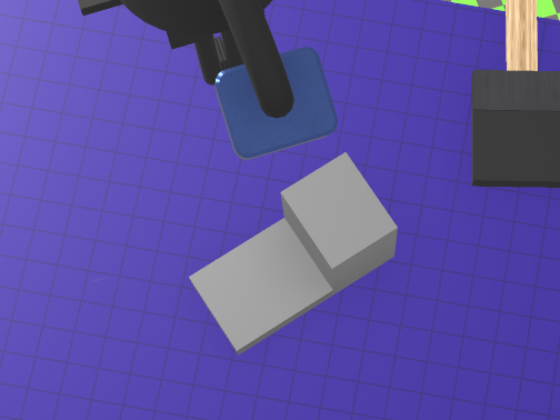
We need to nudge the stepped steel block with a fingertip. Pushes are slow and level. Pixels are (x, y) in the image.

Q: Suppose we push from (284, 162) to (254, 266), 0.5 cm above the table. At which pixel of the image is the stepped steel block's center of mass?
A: (320, 240)

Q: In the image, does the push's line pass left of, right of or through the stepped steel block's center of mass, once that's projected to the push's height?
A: Left of it

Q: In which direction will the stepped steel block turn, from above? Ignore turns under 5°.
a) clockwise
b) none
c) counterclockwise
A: c
